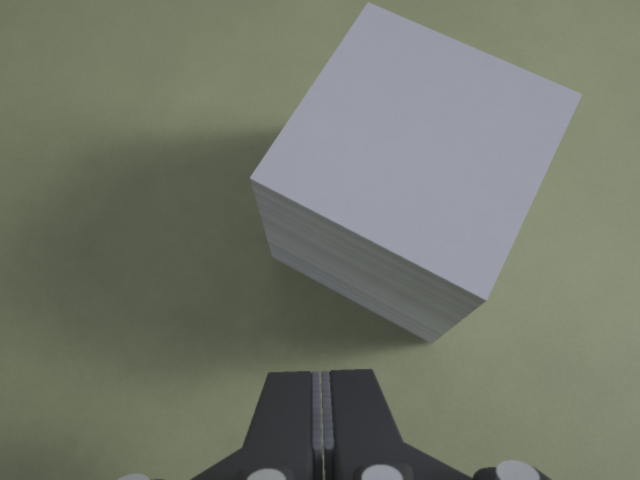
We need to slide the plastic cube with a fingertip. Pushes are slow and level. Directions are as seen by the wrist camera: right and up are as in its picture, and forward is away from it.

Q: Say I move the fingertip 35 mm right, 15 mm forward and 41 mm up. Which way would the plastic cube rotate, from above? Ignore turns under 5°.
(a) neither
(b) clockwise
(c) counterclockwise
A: c
